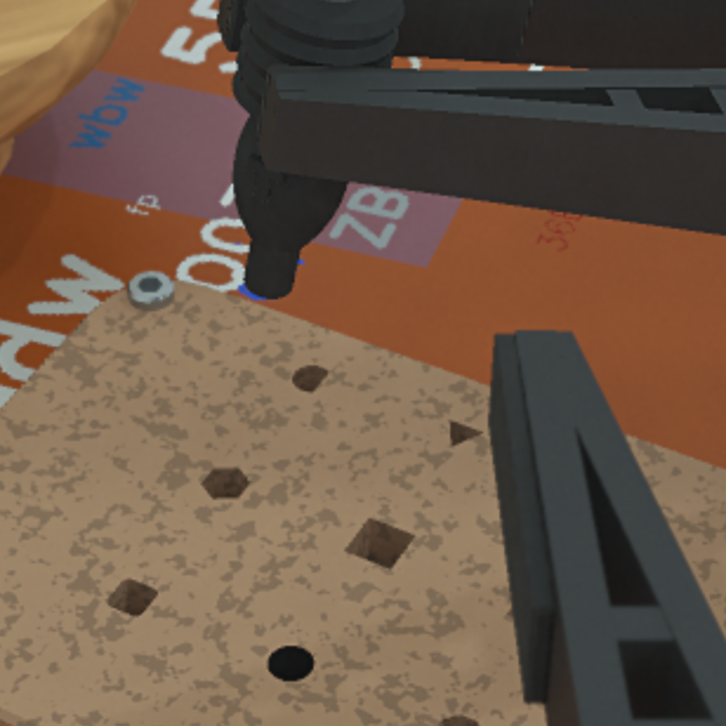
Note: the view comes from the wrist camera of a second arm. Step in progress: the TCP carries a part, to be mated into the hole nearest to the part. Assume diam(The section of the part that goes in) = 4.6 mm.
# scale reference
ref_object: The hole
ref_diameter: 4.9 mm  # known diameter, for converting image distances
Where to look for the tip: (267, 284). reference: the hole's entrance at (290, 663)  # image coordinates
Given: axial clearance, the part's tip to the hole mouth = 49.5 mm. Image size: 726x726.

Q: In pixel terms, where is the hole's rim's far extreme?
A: (289, 645)

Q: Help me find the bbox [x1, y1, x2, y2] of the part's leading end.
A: [243, 268, 292, 300]

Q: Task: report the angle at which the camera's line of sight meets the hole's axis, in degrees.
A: 41

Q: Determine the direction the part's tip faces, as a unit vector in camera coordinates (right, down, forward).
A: [-0.16, 0.74, 0.65]

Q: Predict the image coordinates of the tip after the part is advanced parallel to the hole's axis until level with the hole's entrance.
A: (285, 644)

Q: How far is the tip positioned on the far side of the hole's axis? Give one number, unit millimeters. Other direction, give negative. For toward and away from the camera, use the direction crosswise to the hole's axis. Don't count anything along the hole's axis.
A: 2.7

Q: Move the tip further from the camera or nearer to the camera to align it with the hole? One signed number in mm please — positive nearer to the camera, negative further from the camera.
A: 2.7

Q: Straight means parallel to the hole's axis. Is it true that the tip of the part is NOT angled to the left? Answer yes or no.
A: no

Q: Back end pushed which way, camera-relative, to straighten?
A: Toward the camera.

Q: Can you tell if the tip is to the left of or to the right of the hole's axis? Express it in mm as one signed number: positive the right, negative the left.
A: -0.5
